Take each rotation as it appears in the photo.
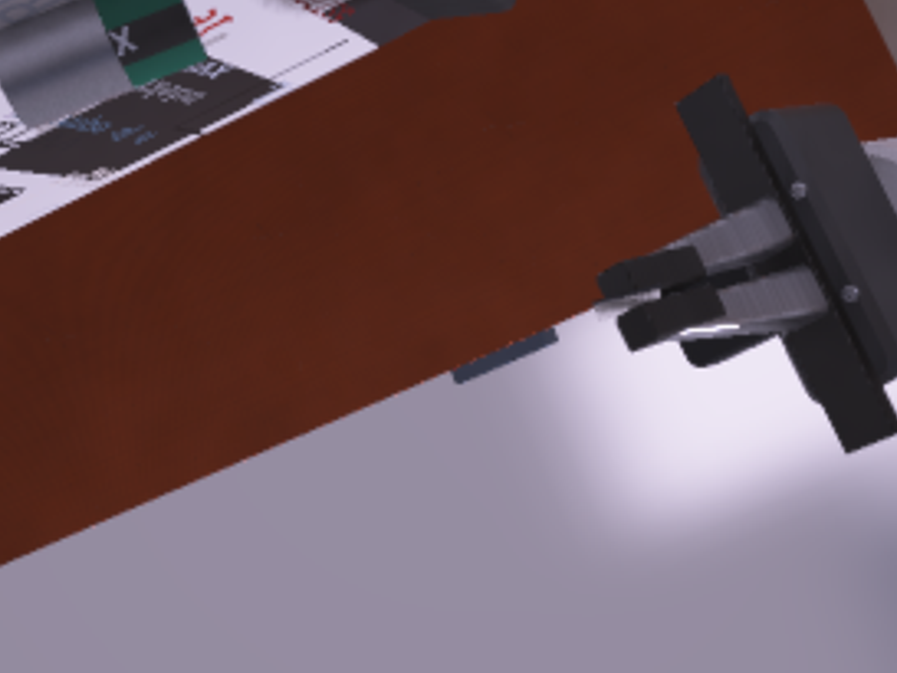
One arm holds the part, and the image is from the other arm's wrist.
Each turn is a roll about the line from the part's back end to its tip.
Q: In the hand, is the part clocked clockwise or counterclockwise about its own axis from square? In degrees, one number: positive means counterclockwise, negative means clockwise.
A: -10

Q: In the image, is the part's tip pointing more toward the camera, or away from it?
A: toward
